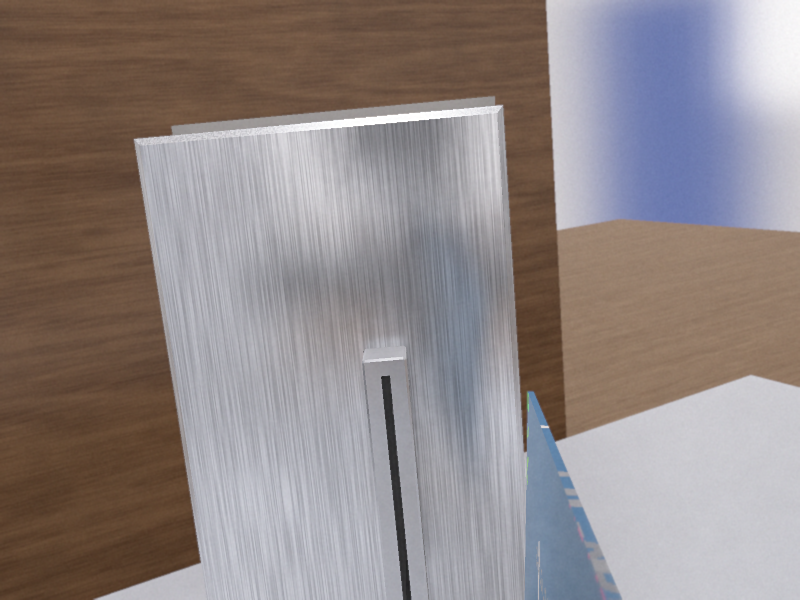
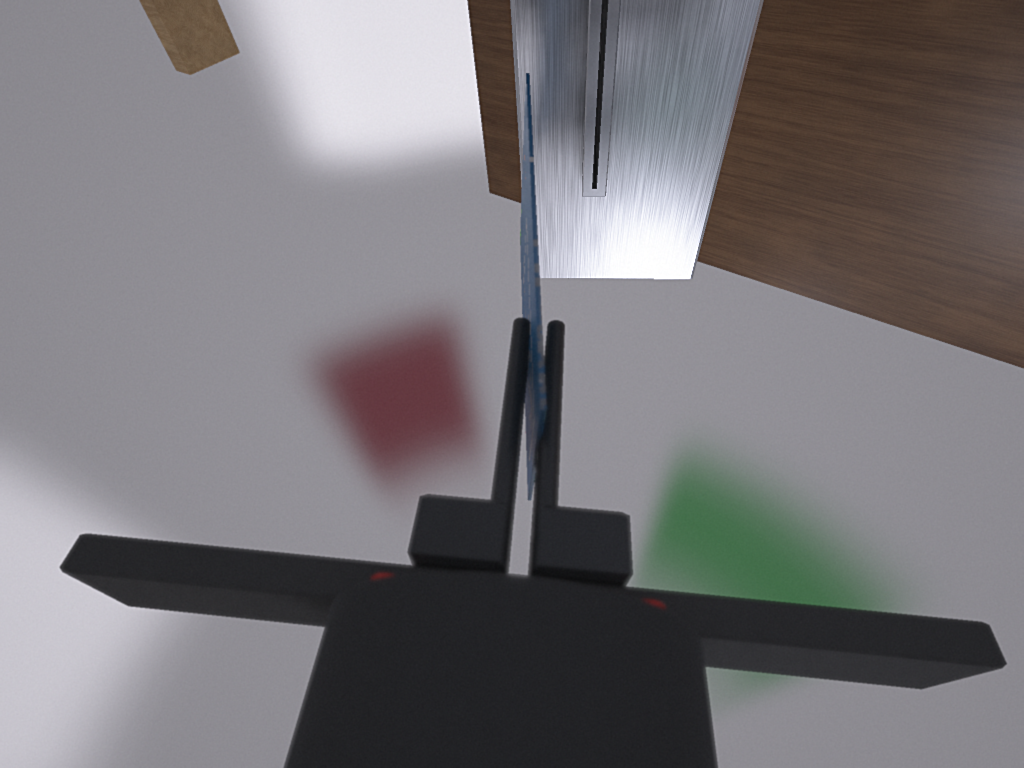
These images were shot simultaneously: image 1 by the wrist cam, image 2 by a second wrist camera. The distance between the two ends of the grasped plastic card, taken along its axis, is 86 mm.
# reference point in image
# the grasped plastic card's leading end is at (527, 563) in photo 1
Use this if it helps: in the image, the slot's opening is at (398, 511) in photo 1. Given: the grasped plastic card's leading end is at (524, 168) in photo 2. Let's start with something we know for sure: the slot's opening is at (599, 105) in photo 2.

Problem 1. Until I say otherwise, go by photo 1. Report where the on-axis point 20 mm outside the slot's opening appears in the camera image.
(398, 567)
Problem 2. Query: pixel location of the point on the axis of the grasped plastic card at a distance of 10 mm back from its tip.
(531, 588)
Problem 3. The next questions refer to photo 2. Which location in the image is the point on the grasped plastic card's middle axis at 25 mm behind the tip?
(526, 236)
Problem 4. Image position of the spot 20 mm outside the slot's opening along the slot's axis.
(600, 138)
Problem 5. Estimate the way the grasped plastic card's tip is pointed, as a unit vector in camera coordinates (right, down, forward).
[-0.02, -0.89, 0.46]
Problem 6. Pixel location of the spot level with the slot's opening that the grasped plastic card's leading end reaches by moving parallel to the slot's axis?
(530, 120)
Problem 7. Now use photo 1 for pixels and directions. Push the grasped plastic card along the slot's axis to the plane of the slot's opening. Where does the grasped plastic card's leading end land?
(504, 484)
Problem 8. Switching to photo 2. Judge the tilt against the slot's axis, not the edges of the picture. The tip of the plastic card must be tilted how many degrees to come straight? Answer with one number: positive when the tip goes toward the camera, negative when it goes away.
-11°
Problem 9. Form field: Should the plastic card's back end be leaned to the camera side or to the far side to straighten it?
The back end should be leaned 11° to the camera side.
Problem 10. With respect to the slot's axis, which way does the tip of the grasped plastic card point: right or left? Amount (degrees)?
left, 6 degrees
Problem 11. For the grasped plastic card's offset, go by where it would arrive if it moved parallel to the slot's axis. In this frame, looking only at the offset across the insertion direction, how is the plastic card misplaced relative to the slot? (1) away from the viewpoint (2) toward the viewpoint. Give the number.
1
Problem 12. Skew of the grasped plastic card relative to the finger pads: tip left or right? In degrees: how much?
left, 6 degrees
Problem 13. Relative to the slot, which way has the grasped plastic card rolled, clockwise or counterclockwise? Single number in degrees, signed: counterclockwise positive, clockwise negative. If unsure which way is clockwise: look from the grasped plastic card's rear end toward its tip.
-5
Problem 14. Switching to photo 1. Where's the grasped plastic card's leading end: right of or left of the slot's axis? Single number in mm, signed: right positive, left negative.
21
